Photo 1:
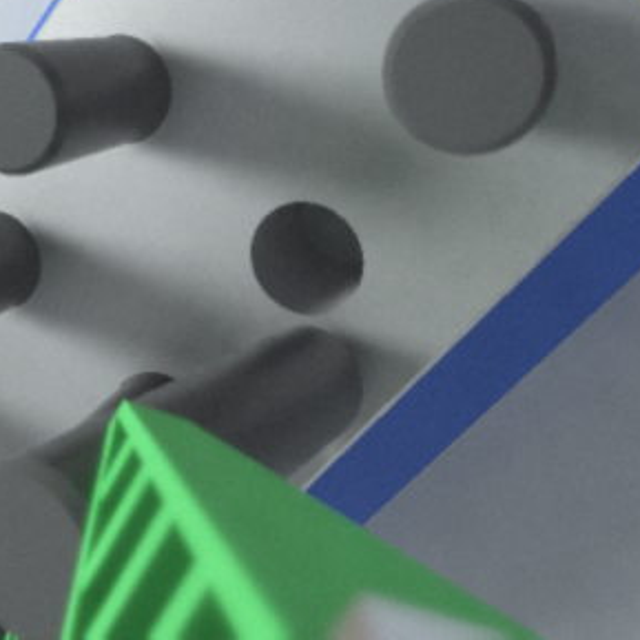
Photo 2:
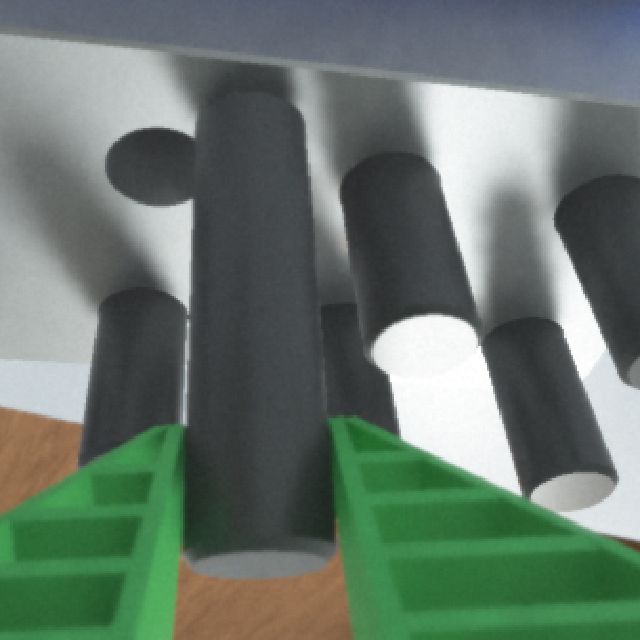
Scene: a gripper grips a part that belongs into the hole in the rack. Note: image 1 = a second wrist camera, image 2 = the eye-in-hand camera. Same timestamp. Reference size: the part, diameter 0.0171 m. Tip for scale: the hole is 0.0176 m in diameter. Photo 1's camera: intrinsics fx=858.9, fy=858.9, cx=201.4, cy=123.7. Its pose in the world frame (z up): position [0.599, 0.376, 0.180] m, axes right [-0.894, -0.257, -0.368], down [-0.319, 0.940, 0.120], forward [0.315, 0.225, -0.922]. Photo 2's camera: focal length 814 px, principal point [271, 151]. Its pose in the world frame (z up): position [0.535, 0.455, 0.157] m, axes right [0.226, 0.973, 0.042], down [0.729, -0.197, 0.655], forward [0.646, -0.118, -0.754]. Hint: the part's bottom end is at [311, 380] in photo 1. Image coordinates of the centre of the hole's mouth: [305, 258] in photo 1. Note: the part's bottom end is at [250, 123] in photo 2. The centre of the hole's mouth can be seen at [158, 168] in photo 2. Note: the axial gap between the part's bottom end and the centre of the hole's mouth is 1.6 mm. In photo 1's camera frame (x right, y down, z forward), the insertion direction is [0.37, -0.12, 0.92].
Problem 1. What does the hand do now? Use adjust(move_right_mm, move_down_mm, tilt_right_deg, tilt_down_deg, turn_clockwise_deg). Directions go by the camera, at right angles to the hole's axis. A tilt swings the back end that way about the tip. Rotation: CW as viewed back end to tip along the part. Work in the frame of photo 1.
adjust(-1.7, -18.2, 10, 6, 0)
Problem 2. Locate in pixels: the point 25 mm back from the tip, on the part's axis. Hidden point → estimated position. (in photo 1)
[229, 431]
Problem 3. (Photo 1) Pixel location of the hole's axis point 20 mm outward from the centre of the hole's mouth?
[265, 299]
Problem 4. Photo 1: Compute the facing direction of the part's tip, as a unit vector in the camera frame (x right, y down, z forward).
[0.52, 0.00, 0.85]
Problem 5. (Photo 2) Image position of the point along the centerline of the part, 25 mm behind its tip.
[253, 266]
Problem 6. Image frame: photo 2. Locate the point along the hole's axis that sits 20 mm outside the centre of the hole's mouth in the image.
[150, 261]
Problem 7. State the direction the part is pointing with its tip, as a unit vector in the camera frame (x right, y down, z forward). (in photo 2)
[-0.03, -0.79, 0.61]
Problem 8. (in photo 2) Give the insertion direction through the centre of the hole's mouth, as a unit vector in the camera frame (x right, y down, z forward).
[-0.04, -0.66, 0.75]
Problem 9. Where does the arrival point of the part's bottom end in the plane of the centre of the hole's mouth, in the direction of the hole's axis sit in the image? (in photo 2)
[250, 116]
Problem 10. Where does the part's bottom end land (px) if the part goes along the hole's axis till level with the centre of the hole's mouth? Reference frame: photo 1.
[314, 376]
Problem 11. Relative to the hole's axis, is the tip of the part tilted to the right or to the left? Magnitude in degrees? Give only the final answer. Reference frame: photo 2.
0 degrees
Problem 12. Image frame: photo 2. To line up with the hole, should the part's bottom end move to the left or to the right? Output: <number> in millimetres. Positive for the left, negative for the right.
14
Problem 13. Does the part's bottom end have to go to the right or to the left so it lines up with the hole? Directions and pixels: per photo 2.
left
